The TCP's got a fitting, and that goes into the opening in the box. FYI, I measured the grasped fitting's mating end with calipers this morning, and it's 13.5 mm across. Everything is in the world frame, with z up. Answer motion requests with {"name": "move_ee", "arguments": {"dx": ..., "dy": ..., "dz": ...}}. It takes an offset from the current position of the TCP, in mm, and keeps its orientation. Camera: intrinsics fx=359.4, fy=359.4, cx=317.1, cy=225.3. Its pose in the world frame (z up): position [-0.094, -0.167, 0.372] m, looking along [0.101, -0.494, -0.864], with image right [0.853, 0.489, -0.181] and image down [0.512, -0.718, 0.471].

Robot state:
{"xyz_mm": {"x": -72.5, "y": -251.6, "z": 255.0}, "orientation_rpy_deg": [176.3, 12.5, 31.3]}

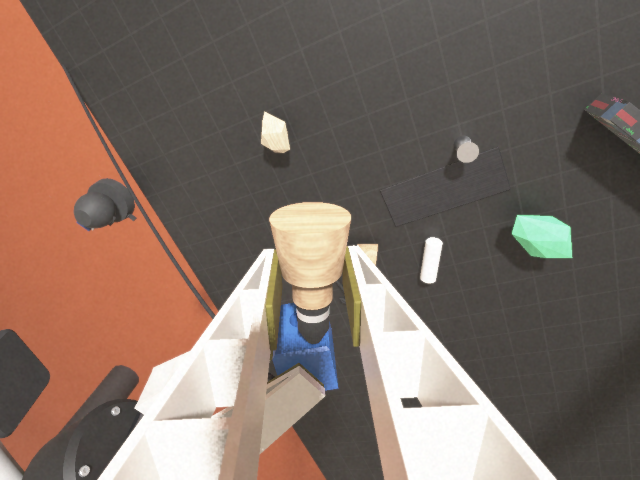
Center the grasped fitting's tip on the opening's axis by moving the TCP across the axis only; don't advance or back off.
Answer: {"name": "move_ee", "arguments": {"dx": -6.5, "dy": -5.9, "dz": -16.1}}
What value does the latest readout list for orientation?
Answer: [176.3, 12.5, 31.3]
